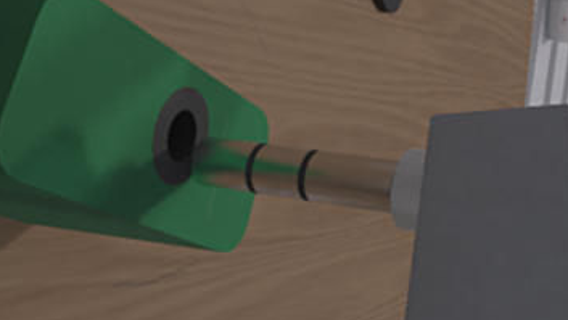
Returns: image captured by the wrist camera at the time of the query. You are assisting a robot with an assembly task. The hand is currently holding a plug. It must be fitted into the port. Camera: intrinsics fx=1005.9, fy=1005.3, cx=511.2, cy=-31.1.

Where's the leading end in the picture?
[200, 160]

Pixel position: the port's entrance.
[181, 135]

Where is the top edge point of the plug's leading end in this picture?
[203, 143]

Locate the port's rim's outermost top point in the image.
[186, 109]

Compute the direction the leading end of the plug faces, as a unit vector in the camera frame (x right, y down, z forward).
[-0.94, -0.05, 0.33]

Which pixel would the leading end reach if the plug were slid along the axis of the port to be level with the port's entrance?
[188, 158]

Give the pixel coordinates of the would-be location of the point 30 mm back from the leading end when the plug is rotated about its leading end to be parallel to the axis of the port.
[415, 186]

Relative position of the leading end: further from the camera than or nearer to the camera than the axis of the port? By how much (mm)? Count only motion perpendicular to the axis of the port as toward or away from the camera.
further, 2.6 mm

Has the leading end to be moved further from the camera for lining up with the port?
no

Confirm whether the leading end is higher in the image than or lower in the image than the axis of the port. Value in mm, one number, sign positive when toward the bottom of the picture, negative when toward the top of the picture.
2.8

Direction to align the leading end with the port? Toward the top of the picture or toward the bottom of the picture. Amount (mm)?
up, 2.8 mm

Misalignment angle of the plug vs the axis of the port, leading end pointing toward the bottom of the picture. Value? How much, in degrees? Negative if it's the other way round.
-1

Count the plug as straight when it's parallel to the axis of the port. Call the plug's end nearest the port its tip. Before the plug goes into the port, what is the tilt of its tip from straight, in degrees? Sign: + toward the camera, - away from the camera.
-4°

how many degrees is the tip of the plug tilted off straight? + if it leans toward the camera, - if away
-4°

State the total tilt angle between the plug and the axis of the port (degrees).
4 degrees

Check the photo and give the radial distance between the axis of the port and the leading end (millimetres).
3.8 mm
